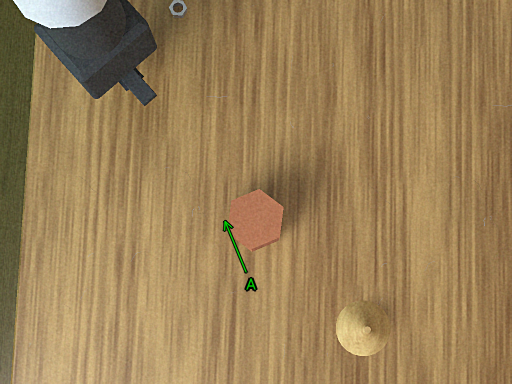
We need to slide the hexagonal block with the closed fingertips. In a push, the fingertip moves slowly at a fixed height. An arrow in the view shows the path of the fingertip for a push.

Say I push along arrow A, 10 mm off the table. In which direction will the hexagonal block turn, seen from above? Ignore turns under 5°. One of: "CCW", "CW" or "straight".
CW
